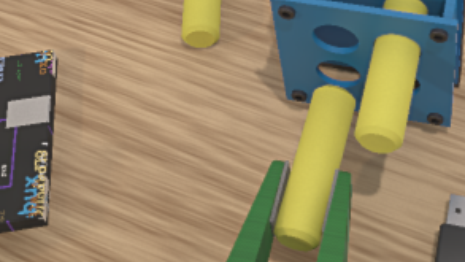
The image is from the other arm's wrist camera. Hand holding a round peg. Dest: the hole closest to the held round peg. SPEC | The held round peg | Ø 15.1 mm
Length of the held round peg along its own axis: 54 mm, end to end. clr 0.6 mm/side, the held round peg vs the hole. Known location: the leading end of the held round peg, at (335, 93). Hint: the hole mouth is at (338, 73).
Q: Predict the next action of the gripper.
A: Tilt the round peg's rear end 3 deg towards the camera, pivoting on its tip. Shift the round peg 0.001 m left and 0.002 m towards the camera. Then guide it straight in.
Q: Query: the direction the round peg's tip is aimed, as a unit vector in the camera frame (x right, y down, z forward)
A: [0.26, -0.75, 0.61]
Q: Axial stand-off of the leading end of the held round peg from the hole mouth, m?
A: 0.007 m
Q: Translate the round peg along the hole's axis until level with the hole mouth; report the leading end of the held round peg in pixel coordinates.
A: (340, 77)
